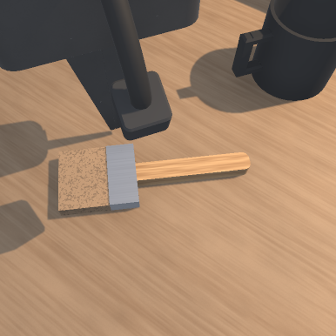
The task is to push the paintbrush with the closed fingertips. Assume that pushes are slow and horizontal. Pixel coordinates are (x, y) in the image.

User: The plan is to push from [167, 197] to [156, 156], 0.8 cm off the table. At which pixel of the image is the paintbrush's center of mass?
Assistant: [131, 175]

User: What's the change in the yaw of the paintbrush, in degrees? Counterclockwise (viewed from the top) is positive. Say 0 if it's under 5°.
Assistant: 20
